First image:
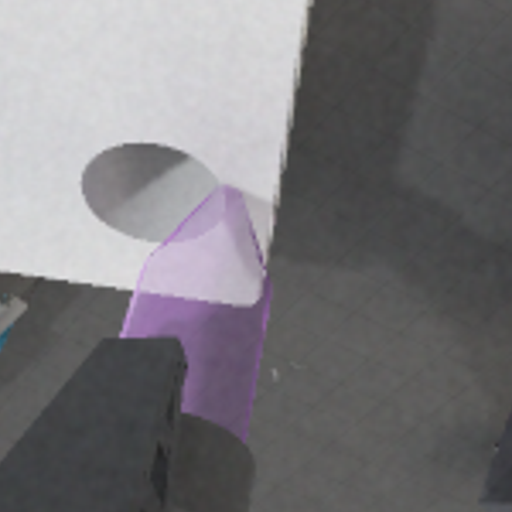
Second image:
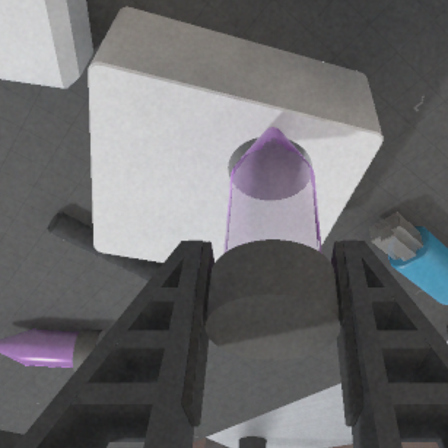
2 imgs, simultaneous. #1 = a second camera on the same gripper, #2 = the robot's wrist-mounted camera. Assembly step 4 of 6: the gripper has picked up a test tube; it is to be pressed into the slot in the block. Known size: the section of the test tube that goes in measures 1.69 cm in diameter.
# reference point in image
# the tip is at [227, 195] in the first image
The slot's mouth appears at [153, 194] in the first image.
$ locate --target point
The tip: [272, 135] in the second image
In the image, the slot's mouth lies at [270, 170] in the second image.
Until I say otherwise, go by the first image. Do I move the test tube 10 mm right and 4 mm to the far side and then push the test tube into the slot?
Not yet. That move goes the wrong way. Move the test tube 10 mm left and 4 mm to the far side. Then guide it straight in.
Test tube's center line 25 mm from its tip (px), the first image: [189, 351]
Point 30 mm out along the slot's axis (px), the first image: [91, 387]
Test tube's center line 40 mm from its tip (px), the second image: [272, 285]
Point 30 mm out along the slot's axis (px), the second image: [269, 272]
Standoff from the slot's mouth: 0 mm
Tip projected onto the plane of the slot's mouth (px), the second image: [272, 134]
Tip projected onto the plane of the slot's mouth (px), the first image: [227, 194]
